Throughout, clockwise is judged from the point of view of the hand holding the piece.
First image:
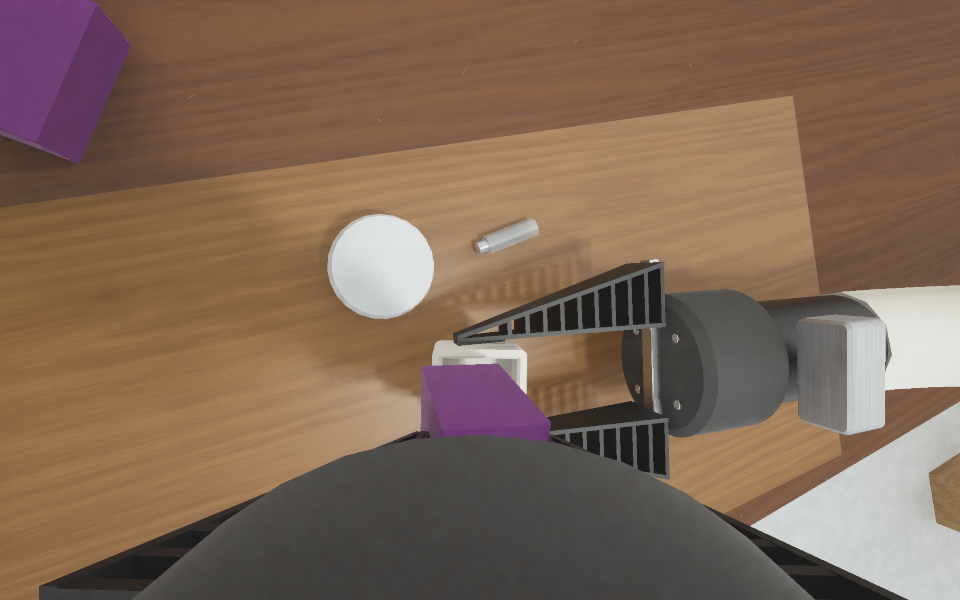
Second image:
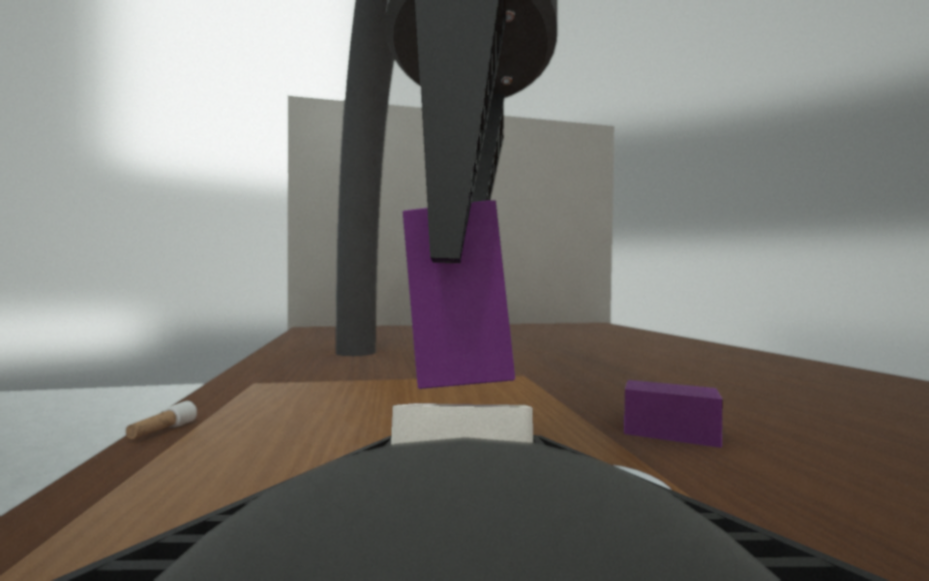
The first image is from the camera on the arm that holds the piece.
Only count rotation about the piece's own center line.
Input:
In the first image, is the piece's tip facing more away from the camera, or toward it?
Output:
Away
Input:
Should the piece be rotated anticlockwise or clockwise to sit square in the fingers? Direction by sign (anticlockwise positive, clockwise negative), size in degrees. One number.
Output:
1
